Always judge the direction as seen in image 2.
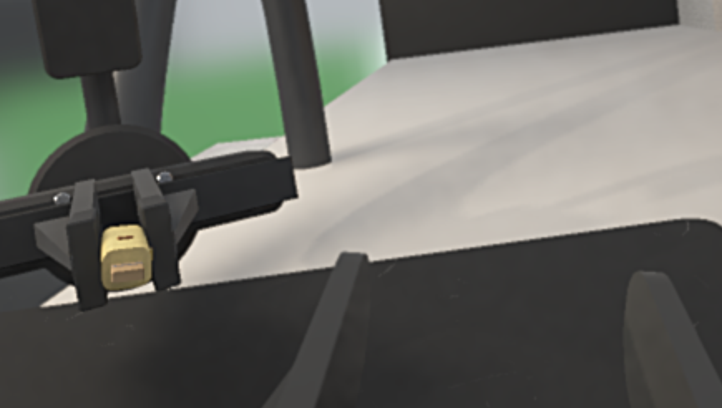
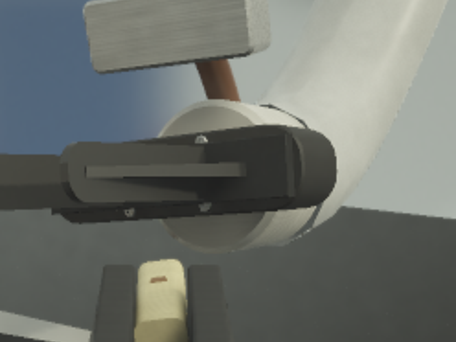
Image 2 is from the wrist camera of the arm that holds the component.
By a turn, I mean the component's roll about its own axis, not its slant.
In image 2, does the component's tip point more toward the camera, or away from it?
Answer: away

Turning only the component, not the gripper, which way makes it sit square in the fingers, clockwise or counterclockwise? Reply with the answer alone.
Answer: clockwise

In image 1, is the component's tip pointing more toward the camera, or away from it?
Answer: toward
